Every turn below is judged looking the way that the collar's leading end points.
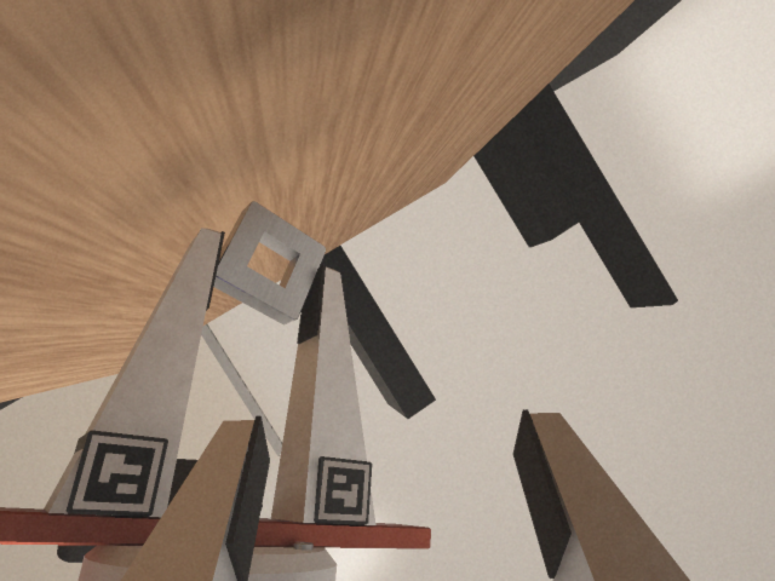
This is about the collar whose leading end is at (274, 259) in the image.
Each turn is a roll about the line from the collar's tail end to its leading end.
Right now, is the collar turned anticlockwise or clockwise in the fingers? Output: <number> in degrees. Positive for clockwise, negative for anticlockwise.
-14
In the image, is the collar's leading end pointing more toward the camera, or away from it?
toward
